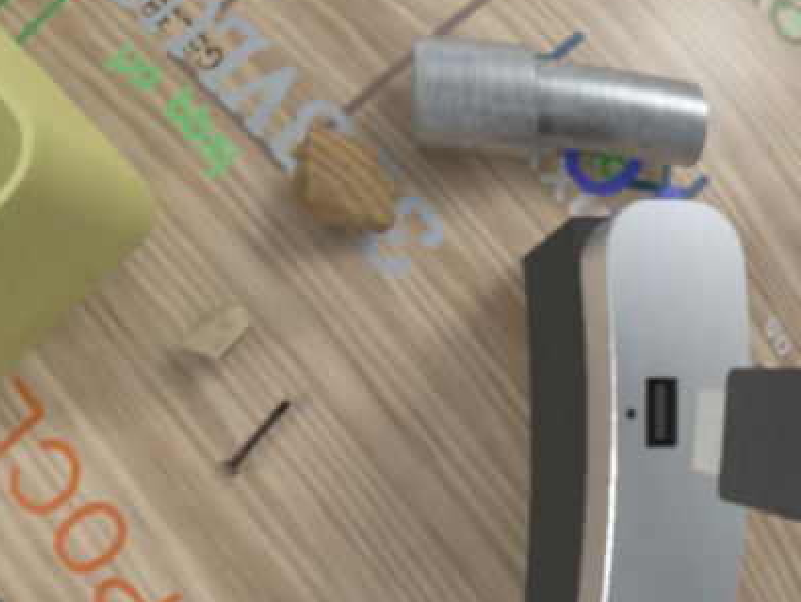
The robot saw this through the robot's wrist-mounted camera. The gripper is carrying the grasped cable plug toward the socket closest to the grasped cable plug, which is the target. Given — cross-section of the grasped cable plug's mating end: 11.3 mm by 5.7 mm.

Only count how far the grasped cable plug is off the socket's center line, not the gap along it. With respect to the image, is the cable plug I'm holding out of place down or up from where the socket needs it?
down

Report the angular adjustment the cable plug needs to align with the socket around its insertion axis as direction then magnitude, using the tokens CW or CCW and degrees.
CCW 5.3

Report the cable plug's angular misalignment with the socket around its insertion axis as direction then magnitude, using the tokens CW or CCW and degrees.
CW 5.3

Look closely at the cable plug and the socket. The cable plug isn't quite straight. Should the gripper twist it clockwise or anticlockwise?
anticlockwise

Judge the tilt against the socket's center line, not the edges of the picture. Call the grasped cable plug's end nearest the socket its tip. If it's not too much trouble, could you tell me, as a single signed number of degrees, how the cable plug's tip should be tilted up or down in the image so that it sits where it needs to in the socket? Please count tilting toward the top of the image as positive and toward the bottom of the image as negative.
+4.0°

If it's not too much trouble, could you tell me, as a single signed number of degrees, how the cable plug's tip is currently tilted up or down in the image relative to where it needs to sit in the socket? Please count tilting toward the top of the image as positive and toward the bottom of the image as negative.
-4.0°

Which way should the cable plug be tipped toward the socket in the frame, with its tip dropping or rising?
rising

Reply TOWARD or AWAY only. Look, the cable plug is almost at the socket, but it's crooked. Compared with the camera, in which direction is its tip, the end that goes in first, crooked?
TOWARD
